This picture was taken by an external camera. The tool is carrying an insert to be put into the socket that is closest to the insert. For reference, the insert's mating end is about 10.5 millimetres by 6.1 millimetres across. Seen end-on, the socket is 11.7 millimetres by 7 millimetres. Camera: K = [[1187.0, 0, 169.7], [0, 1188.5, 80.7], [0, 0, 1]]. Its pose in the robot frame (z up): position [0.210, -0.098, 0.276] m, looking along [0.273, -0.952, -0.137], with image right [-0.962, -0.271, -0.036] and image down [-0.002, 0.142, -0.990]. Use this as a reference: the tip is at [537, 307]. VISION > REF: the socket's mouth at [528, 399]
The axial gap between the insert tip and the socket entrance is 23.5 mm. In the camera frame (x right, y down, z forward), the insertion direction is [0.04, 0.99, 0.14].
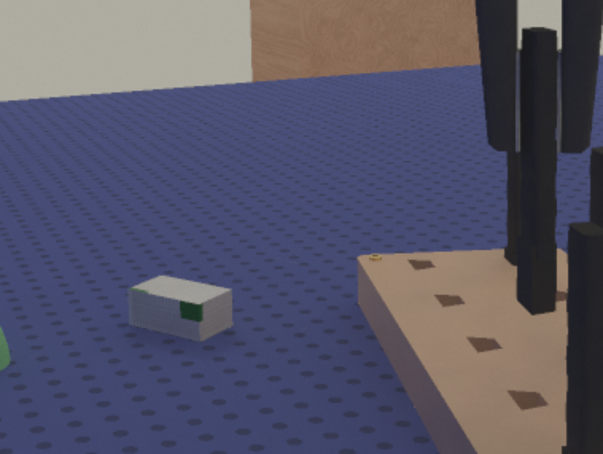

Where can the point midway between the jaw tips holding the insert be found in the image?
[538, 150]
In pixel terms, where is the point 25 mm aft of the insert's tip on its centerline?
[538, 197]
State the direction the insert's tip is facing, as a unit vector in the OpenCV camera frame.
[0.04, 0.99, 0.14]
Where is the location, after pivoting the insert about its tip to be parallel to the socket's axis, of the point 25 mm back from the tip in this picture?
[538, 197]
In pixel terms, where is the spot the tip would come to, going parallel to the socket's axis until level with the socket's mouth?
[536, 408]
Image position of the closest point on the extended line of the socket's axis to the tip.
[529, 300]
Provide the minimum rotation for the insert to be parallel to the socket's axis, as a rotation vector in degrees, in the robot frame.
[0, 0, 0]
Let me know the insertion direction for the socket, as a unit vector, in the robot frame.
[0.00, 0.00, -1.00]
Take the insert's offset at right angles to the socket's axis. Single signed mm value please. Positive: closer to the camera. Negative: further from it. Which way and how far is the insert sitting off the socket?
4.7
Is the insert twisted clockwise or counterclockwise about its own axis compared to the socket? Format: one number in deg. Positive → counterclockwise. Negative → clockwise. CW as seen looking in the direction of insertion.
1
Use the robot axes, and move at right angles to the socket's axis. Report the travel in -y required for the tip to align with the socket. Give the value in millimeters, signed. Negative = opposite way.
4.7
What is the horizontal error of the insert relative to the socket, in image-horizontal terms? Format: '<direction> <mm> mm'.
right 1.8 mm
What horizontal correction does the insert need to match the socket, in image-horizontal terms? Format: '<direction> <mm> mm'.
left 1.8 mm
